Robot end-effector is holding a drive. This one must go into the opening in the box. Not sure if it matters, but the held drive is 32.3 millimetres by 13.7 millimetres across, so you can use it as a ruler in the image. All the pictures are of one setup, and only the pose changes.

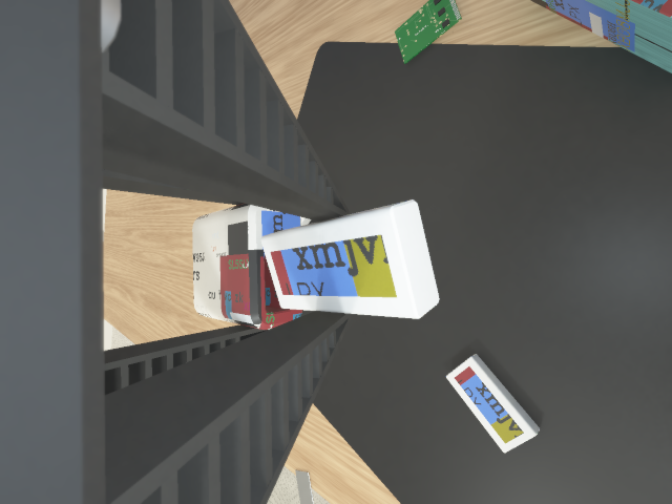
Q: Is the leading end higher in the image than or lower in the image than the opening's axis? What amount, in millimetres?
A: higher, 2.6 mm
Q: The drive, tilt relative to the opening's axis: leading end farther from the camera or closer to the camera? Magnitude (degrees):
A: farther, 2°
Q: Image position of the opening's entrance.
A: [279, 274]
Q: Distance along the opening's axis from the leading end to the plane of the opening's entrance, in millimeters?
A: 7.0 mm

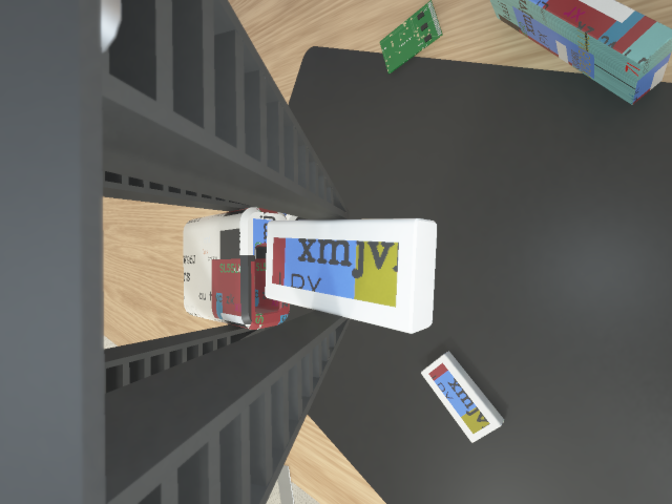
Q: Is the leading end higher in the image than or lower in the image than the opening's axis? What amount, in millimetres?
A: higher, 8.9 mm
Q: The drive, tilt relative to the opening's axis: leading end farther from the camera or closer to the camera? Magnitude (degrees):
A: 0°
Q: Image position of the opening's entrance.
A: [268, 278]
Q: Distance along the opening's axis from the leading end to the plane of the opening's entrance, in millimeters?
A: 19.8 mm

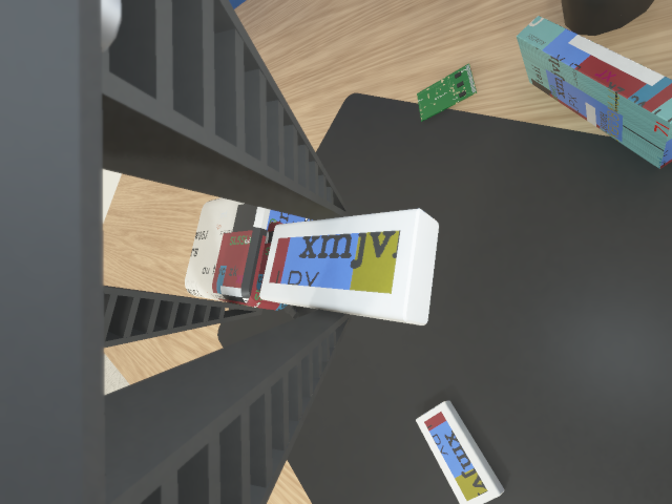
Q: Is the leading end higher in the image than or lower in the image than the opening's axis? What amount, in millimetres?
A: lower, 2.7 mm
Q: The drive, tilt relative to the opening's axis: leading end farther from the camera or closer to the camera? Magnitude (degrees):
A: 0°
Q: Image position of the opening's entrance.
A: [276, 258]
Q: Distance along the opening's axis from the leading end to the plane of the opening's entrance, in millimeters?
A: 13.2 mm

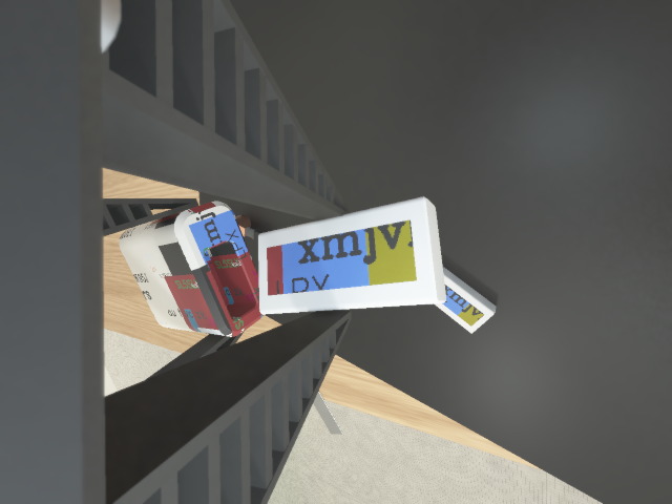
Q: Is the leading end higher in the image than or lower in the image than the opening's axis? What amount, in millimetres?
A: higher, 1.9 mm
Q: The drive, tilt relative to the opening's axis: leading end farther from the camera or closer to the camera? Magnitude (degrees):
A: closer, 9°
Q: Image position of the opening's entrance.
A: [232, 280]
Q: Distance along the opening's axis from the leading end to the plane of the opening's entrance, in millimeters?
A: 20.9 mm

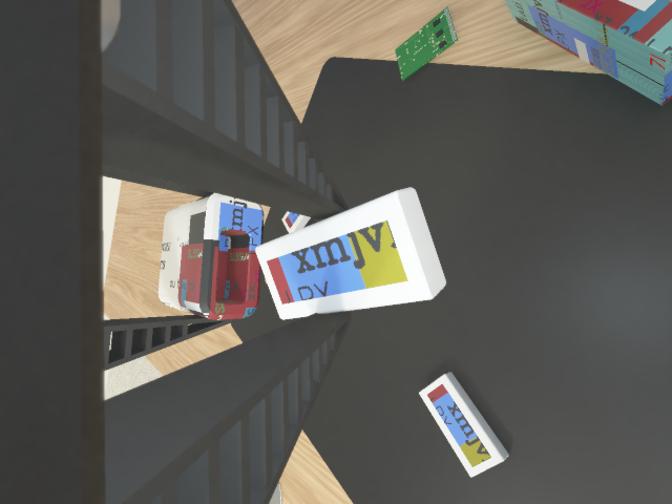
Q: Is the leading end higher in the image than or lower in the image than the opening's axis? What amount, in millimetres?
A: lower, 4.6 mm
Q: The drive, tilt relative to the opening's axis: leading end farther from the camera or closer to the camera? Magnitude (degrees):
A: closer, 4°
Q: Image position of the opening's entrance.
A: [234, 266]
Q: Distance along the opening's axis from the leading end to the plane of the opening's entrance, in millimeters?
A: 24.1 mm

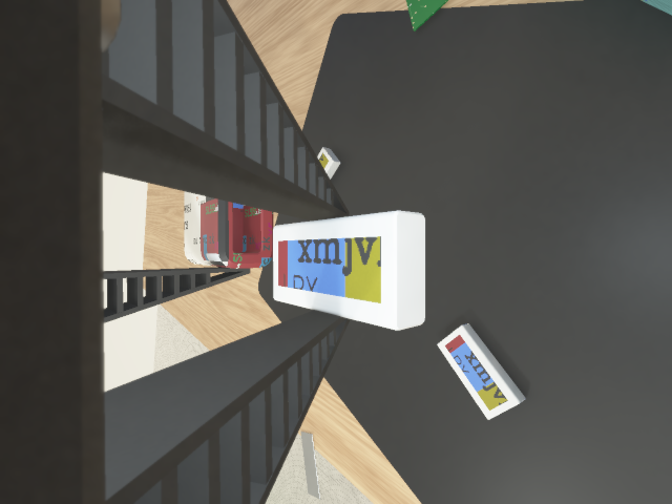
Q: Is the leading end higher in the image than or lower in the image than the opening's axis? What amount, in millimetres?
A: lower, 20.8 mm
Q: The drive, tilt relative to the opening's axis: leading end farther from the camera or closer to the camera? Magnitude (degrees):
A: 0°
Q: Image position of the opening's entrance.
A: [248, 219]
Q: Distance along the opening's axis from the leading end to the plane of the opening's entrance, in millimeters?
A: 28.4 mm
